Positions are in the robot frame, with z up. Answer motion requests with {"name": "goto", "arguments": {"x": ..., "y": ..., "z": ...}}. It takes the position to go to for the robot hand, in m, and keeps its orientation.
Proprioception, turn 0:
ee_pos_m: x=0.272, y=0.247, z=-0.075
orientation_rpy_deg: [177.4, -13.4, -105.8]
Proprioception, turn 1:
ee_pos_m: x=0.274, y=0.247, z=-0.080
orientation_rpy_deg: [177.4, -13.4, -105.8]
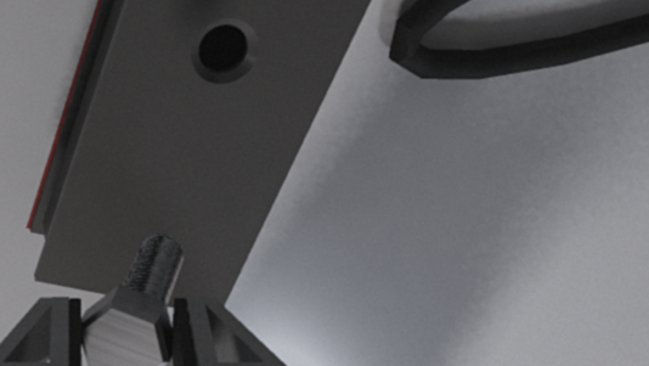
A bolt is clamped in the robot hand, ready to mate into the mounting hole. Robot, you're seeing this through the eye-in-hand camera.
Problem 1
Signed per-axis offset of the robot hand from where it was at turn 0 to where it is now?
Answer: x=0.002, y=0.000, z=-0.005
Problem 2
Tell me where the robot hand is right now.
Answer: x=0.274, y=0.247, z=-0.080
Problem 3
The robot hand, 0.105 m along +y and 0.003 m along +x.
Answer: {"name": "goto", "arguments": {"x": 0.277, "y": 0.352, "z": -0.080}}
